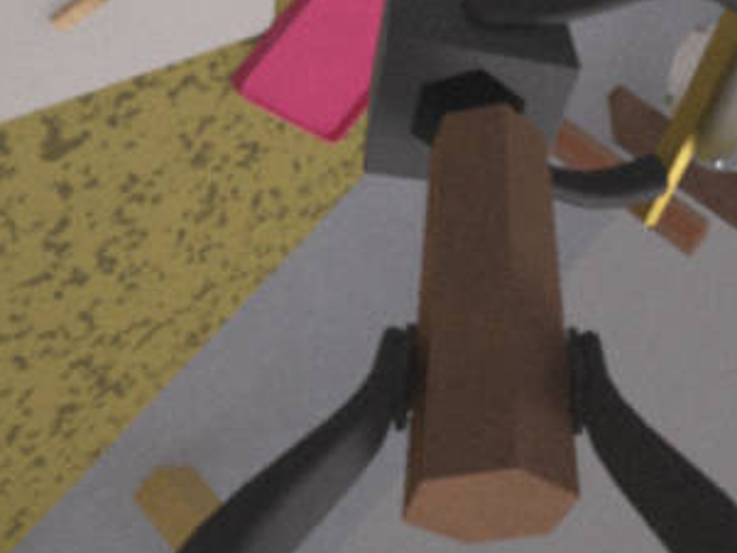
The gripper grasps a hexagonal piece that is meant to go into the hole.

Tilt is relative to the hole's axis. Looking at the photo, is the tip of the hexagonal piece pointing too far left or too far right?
It's pointing too far right.

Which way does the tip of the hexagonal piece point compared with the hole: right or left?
Right

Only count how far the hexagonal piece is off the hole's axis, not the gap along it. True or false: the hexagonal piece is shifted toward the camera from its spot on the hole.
False

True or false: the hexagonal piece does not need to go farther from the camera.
True

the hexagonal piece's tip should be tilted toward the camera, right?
no

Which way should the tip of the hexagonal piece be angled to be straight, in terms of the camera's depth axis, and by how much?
Away from the camera, 3°

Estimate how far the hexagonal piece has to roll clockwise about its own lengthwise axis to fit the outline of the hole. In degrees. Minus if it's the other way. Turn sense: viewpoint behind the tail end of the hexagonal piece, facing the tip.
-2
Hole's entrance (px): [467, 117]
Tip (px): [487, 148]
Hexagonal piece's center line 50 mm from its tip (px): [488, 286]
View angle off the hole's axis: 37 degrees
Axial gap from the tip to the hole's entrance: 11.5 mm
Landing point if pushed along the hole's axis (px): [485, 124]
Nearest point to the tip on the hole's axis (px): [469, 141]
